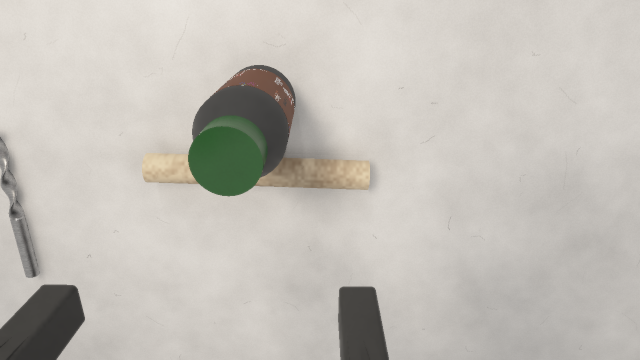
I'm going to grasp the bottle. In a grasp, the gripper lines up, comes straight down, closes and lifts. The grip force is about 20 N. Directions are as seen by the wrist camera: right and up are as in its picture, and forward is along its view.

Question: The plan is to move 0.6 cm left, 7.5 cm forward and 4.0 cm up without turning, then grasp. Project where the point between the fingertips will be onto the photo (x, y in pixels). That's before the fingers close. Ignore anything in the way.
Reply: (241, 157)

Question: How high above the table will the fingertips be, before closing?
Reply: 8.5 cm

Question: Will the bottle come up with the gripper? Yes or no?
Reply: Yes
